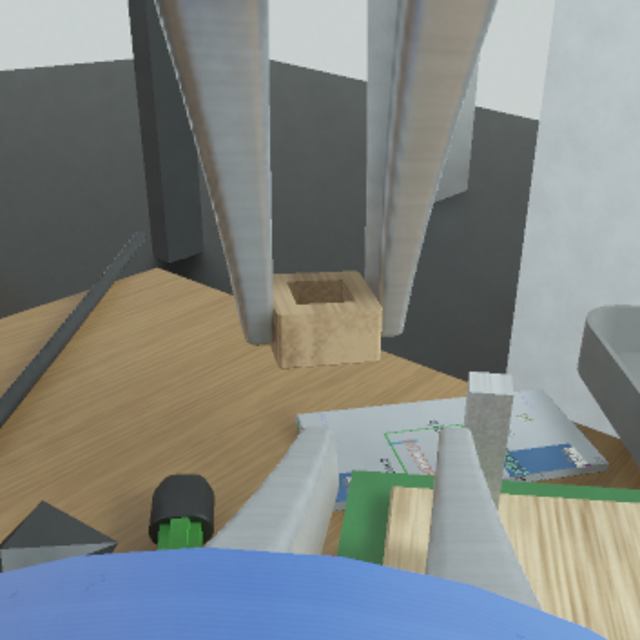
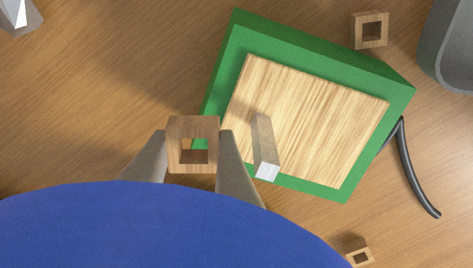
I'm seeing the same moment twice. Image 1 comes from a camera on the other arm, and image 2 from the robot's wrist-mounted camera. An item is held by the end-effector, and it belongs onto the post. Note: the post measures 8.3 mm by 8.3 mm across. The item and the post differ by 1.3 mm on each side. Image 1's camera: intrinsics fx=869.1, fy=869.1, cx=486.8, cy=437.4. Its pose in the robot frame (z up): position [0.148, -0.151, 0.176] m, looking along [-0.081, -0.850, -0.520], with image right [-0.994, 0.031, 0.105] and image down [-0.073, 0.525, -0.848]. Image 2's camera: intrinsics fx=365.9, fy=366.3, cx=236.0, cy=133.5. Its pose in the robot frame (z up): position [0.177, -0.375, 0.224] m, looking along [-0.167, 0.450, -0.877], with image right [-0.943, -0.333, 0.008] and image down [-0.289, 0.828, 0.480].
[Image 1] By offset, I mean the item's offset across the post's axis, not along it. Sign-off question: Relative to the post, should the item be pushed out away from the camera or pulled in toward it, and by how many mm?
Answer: In toward the camera, 7.9 mm
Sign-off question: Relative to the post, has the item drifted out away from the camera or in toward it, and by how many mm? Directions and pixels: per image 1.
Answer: Out away from the camera, 7.9 mm
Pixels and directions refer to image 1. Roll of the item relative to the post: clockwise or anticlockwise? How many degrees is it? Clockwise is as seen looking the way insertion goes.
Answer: 19 degrees anticlockwise
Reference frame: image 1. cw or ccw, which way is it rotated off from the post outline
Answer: ccw
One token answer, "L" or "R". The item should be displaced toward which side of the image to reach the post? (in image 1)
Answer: R
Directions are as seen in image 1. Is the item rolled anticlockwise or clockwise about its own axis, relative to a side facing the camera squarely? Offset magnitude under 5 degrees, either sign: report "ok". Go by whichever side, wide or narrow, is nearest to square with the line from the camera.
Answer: Anticlockwise
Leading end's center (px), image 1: [320, 343]
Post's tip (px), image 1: [491, 383]
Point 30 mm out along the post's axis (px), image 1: [509, 230]
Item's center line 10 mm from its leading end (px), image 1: [320, 295]
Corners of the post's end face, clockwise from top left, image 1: [469, 371], [511, 374], [513, 395], [469, 391]
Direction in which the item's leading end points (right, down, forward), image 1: [-0.10, 0.85, 0.52]
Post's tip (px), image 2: [267, 171]
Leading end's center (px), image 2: [195, 137]
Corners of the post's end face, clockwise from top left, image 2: [262, 161], [280, 166], [273, 182], [254, 176]
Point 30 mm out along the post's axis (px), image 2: [274, 221]
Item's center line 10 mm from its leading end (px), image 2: [193, 150]
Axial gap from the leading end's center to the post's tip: 1.9 mm
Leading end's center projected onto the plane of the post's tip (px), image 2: [196, 134]
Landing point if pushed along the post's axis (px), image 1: [320, 352]
